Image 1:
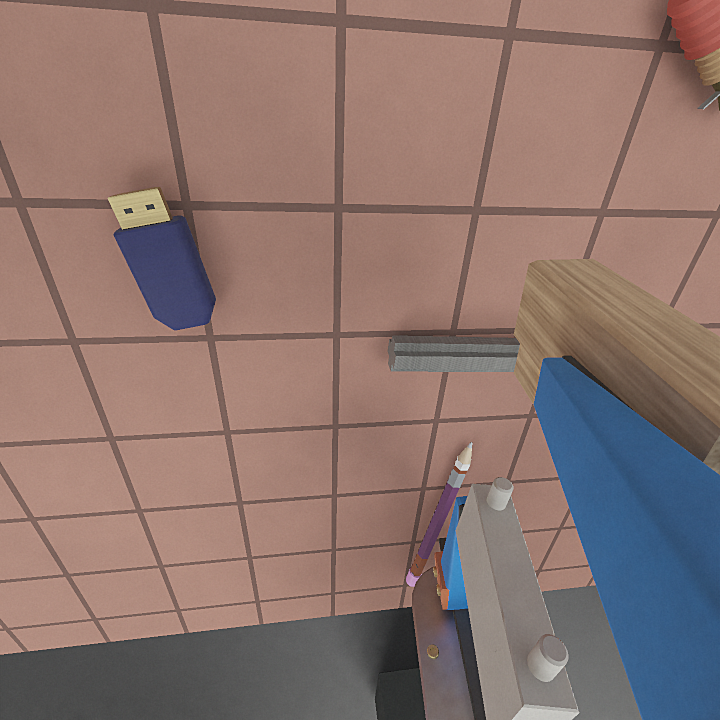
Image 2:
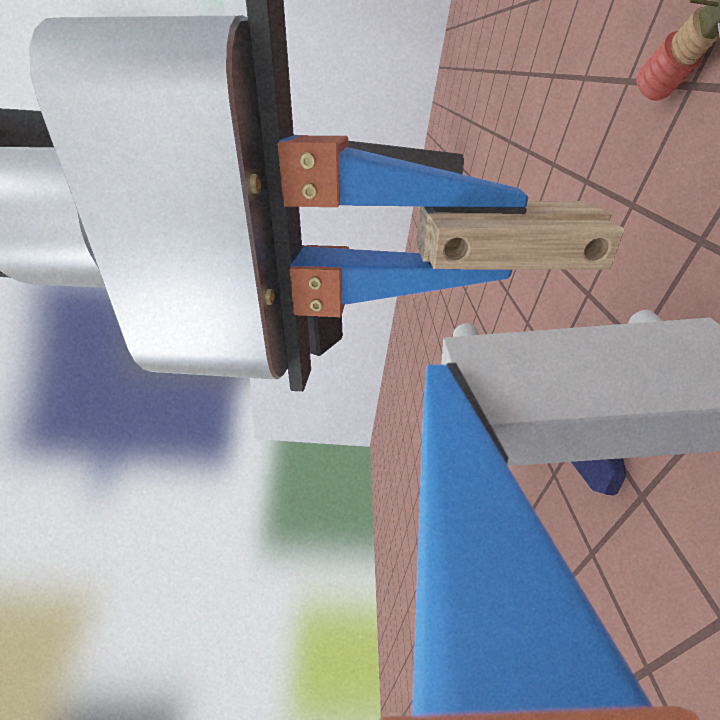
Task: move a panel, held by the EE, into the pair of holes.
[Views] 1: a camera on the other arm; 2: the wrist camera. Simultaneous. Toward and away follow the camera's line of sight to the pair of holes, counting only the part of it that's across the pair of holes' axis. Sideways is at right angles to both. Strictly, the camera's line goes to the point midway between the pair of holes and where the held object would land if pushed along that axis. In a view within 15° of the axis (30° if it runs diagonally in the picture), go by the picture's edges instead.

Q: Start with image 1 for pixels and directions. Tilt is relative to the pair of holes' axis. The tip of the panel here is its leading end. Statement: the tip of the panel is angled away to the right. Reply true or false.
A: true
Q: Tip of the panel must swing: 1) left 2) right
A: 1
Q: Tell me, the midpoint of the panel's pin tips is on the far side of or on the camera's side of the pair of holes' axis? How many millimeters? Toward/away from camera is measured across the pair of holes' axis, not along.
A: camera's side, 7.6 mm
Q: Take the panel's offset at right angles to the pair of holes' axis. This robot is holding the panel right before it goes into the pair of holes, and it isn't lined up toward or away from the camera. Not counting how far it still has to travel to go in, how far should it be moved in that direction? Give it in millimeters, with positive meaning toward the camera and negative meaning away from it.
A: -7.6 mm
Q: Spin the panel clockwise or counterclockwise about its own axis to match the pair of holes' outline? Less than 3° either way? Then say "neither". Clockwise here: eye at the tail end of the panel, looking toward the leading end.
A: clockwise
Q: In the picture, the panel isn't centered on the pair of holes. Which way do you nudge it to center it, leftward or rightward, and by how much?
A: Rightward, 4.2 mm
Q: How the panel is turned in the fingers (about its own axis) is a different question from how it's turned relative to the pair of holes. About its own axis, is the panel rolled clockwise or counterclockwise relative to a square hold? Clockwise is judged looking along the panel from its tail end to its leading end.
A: counterclockwise
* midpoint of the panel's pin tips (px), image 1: (524, 551)
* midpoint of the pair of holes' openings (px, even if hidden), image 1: (586, 444)
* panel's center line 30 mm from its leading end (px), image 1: (492, 611)
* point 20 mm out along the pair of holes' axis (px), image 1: (562, 506)
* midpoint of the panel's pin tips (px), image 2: (551, 325)
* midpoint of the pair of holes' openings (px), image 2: (527, 249)
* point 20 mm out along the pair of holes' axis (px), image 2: (555, 275)
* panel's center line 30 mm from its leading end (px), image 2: (618, 418)
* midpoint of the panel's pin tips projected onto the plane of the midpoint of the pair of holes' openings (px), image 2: (509, 275)
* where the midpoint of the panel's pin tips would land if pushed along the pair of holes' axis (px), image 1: (556, 458)
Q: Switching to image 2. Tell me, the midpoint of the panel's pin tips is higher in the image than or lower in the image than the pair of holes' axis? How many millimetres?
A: lower, 7.9 mm
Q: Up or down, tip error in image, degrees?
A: Up 5°
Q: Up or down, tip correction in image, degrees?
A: Down 5°
